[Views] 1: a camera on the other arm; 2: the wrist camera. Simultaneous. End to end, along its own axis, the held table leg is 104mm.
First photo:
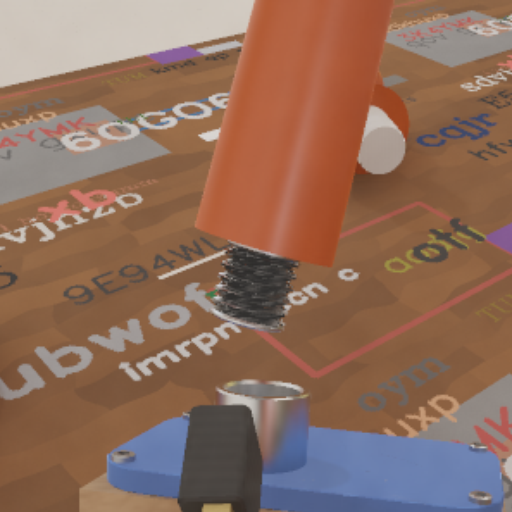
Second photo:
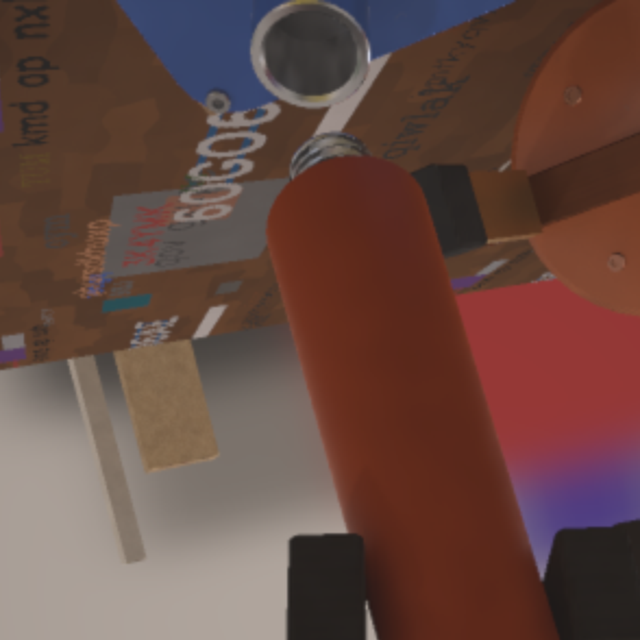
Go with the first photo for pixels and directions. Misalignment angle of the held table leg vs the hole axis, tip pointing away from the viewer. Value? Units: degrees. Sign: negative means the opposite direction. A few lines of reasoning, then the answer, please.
If it were straight, the held table leg would be seen about 83° from end-on
It's seen about 81° from end-on
Its back end leans 83 - 81 = 2° toward the viewer, so its tip points away from the viewer
Answer: 2
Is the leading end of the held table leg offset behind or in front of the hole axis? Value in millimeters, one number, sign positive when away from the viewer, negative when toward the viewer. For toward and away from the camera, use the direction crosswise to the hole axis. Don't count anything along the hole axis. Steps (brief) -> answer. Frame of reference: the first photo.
The first photo: tip at [246, 321], hole at [263, 388]
The second photo: tip at [330, 168], hole at [311, 58]
Let g be the gap along the axis, d the offset away from the first photo's camera, and s the offset to the right in the first photo
s ≈ -4.4 mm
In the first photo it looks 13.6 mm out along the axis: 0.98 g + 0.2 d = 13.6
In the second photo it looks 17.5 mm out along the axis: 0.6 g - 0.58 d - 0.55 s = 17.5
Solving: g = 15.8 mm, d = -9.6 mm
Answer: -9.6
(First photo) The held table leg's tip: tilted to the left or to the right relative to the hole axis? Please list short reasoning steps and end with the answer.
Tip at [246, 321]
50 mm back along its center line: [308, 71]
If it were straight, that would be at [257, 61]
The difference has a component of 51.6 px to the right
At about 5.31 px/mm, that's 51.6 / 5.31 = 9.7 mm
Its back end leans asin(9.7 / 50) = 11° that way, so its tip points to the left
Answer: left
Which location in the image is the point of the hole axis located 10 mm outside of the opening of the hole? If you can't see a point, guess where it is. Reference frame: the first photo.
[266, 344]
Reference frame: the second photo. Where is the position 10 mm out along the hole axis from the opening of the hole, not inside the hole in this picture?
[311, 97]
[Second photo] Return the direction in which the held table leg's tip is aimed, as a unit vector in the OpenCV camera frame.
[-0.23, -0.84, 0.50]
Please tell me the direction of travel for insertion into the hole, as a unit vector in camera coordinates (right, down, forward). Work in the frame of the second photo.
[-0.05, -0.90, 0.43]
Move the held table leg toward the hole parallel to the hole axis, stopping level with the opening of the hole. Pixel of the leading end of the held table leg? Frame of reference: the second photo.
[329, 107]
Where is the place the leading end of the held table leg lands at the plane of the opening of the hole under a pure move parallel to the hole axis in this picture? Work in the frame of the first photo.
[243, 396]
